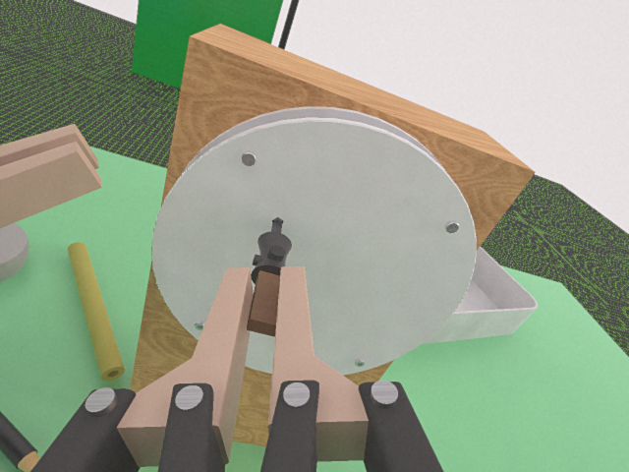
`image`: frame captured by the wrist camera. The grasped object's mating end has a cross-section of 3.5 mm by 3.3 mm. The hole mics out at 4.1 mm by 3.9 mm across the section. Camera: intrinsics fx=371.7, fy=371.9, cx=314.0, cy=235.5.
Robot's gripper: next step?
It's lined up and straight, so guide it straight in.
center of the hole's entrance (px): (277, 222)
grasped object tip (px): (277, 223)
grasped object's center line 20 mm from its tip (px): (273, 257)
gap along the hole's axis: 0.2 mm
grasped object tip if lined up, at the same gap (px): (277, 222)
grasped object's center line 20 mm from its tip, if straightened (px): (273, 256)
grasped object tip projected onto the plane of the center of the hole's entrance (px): (277, 222)
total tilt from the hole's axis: 0°
